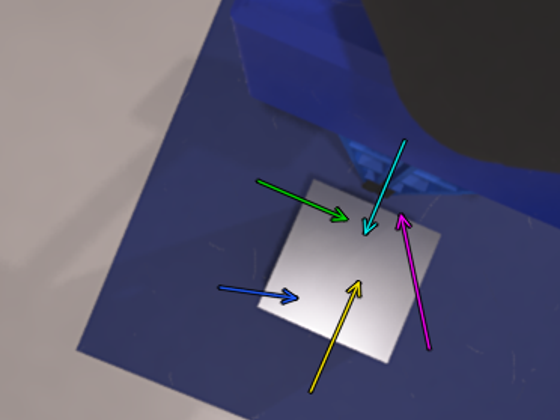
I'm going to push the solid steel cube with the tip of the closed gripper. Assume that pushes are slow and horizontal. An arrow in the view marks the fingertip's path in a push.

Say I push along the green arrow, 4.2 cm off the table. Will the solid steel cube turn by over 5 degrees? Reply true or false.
true
